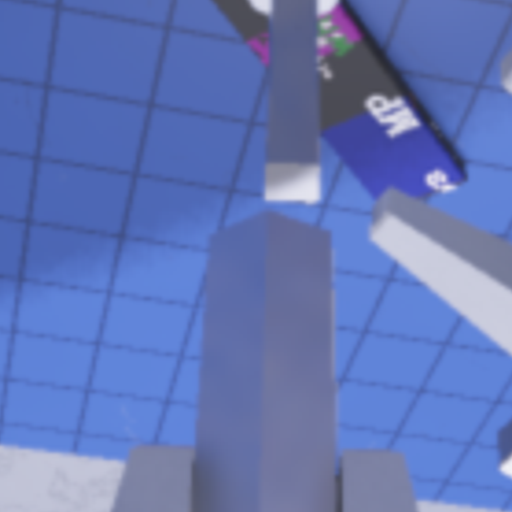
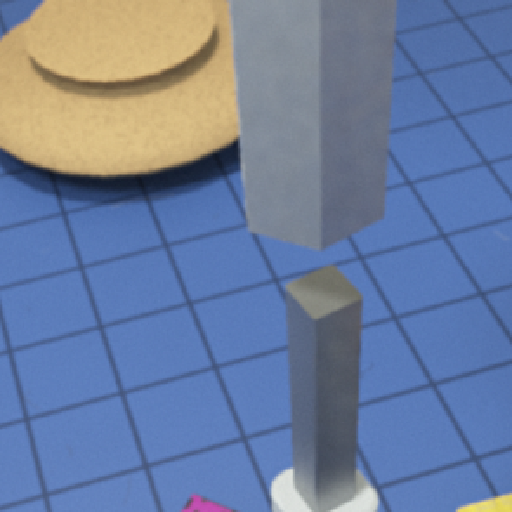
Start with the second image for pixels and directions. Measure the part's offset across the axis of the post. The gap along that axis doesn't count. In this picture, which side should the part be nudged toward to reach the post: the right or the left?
It should be nudged toward the right.
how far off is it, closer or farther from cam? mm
farther, 1.8 mm
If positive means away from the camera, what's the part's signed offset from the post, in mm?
+1.8 mm
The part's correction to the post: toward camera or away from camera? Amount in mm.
Toward camera, 1.8 mm.
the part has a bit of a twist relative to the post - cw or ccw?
ccw
